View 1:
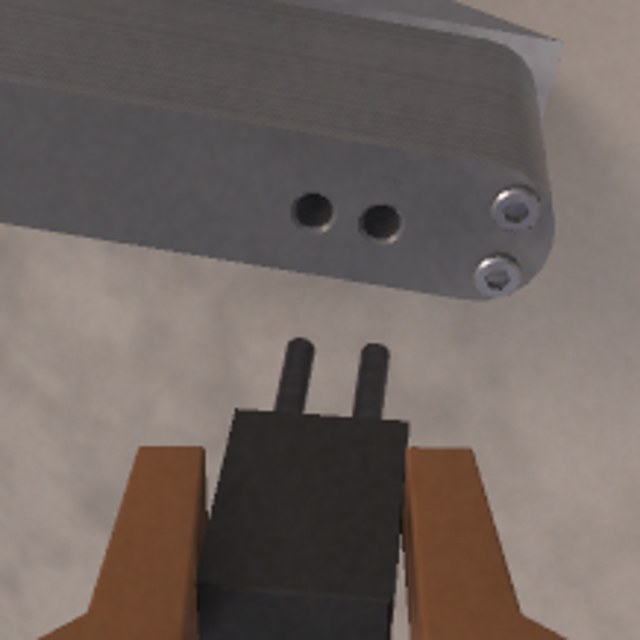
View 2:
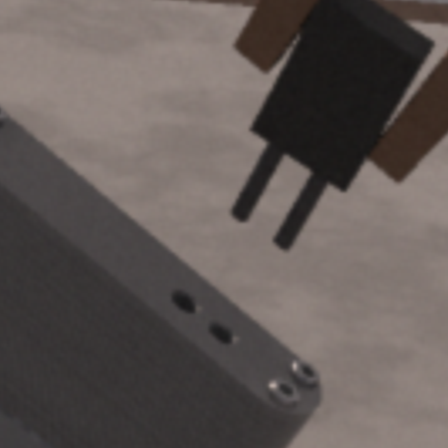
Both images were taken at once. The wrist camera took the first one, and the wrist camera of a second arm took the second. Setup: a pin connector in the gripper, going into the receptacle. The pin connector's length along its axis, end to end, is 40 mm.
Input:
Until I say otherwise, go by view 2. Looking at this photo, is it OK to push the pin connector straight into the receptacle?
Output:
Not yet. Tilt the pin connector's tail end 3 degrees right and 3 degrees to the far side, pivoting on its leading end. Twist it 9 degrees clockwise, as seen from its tail end. Move the pin connector 4 mm to the far side. Then guide it straight in.
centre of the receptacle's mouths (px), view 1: (347, 218)
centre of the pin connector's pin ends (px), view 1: (337, 352)
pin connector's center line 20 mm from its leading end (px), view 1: (317, 476)
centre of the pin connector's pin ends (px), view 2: (260, 229)
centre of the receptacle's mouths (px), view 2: (204, 317)
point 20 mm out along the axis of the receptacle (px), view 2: (262, 229)
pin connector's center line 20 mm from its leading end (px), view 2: (317, 129)
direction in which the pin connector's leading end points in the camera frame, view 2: [-0.48, 0.60, 0.63]
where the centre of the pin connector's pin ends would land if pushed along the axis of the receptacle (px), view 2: (196, 327)
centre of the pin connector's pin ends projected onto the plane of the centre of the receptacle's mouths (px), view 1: (345, 248)
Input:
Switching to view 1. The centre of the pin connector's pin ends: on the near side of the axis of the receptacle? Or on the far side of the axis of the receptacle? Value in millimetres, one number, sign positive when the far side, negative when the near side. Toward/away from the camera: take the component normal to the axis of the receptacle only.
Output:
4
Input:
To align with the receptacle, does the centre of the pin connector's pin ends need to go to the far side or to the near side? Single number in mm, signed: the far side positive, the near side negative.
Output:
-4
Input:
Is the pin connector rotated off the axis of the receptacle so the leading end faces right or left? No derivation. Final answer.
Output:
right
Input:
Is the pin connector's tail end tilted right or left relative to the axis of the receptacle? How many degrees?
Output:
left, 3 degrees
